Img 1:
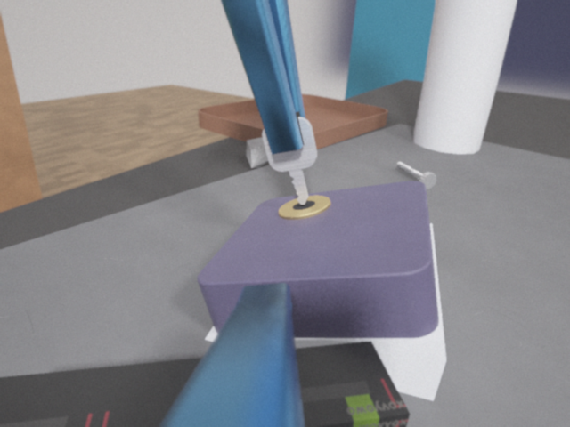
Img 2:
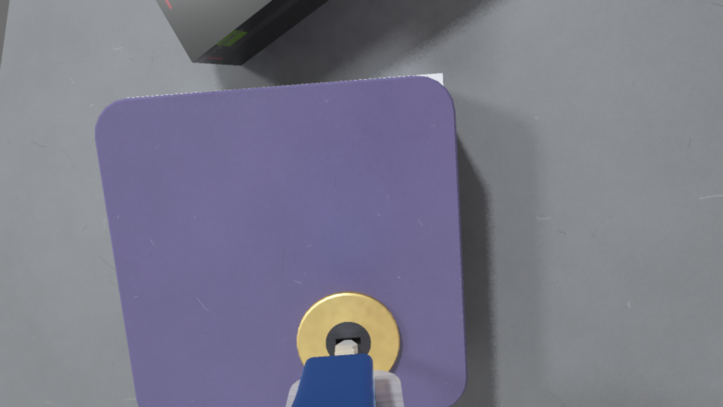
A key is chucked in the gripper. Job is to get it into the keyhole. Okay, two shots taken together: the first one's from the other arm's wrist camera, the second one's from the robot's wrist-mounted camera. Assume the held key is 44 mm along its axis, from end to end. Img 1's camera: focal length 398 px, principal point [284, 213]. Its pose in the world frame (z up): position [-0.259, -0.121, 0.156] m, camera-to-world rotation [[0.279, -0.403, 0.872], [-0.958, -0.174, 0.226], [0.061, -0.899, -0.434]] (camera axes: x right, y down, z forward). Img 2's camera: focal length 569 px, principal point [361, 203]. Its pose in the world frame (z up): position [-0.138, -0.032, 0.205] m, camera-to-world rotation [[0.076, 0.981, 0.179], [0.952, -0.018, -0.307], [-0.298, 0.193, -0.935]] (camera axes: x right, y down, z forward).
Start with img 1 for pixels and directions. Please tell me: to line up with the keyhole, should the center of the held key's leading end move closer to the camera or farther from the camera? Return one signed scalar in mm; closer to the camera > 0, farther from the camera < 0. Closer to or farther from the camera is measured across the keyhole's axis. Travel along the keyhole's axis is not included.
0
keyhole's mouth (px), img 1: [303, 205]
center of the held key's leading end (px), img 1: [303, 203]
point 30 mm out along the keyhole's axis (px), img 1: [290, 149]
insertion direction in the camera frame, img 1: [0.23, 0.91, 0.35]
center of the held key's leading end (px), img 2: [348, 344]
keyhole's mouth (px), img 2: [348, 343]
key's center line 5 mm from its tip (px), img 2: [347, 352]
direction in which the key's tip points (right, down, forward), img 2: [0.00, -0.18, 0.98]
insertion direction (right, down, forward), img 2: [0.00, -0.18, 0.98]
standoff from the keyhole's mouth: 1 mm
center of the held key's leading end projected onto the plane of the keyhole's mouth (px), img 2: [348, 342]
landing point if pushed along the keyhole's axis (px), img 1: [303, 205]
